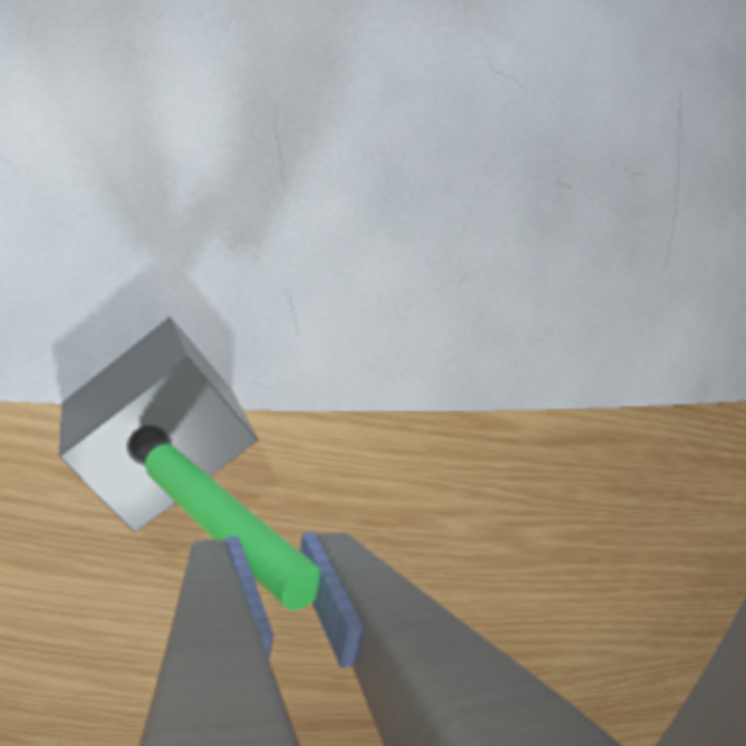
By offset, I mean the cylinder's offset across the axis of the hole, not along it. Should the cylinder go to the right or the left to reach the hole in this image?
The left

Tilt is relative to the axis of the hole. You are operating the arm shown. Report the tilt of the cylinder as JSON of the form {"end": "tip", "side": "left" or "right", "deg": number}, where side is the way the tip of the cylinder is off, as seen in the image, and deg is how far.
{"end": "tip", "side": "left", "deg": 20}

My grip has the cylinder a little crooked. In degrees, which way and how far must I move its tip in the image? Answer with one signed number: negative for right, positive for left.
-20°
